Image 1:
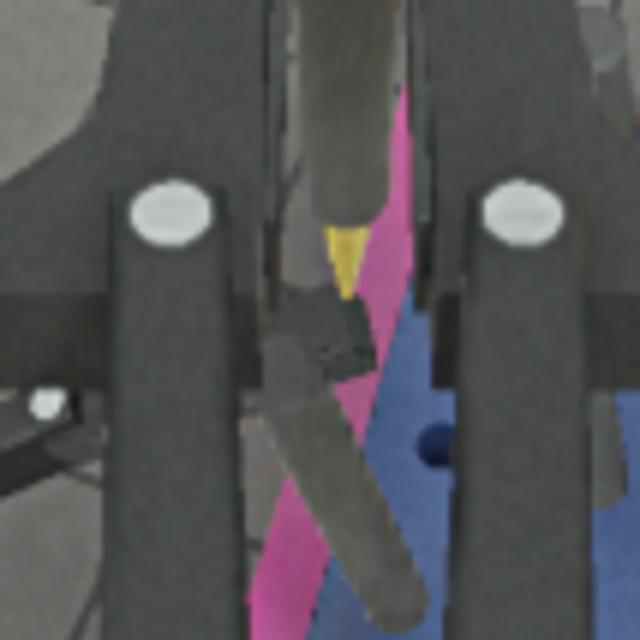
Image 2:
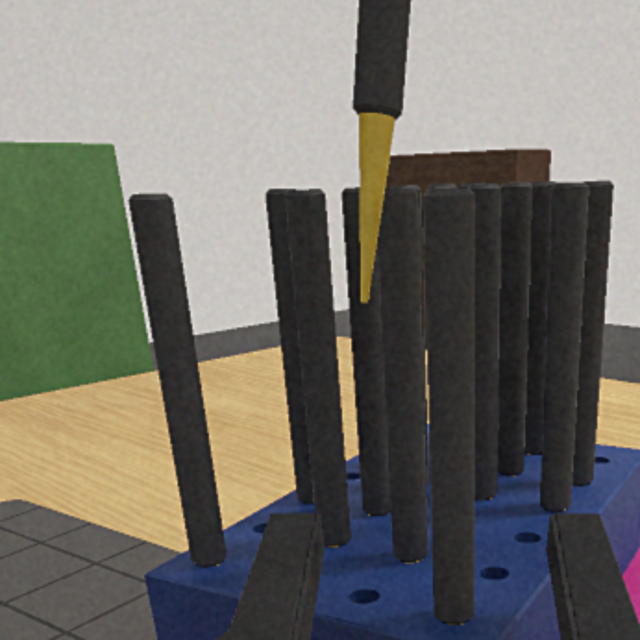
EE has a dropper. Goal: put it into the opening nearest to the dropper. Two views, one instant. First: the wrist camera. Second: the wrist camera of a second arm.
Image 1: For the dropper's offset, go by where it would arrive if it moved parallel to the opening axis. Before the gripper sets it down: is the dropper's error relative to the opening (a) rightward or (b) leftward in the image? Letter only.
b
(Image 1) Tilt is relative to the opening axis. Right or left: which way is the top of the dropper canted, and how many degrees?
Right, 7.3 degrees
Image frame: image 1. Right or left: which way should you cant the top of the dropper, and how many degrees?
Left, 7.3 degrees
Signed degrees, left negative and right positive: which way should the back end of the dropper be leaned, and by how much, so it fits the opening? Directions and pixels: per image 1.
-7.3°
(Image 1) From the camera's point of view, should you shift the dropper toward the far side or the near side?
The far side
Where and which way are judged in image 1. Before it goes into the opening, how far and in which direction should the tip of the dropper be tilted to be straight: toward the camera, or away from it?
8.2° toward the camera
